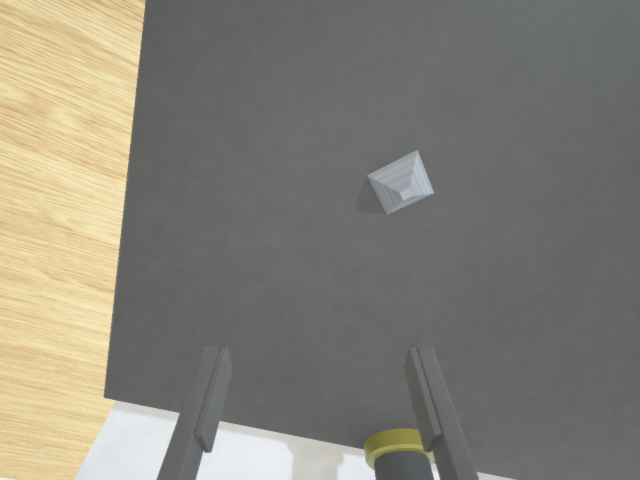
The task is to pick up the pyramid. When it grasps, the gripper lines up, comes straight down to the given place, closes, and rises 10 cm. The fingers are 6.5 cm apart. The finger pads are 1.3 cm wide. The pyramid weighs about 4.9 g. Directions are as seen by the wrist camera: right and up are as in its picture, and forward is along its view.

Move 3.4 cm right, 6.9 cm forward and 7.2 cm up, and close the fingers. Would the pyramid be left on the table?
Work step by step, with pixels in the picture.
Open fingertips: (320, 191) and (430, 191)
Their height above the table: 0.9 cm
Way in: clear.
The fingers overlap it by 0.4 cm from their tips.
They meet a corner or a slope.
That's too steep for friction to hold.
Answer: Yes.

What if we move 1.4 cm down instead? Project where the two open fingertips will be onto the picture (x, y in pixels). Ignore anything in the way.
(230, 395) and (405, 394)

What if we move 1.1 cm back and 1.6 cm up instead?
(220, 323) and (415, 323)

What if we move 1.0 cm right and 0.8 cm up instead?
(256, 335) and (432, 335)
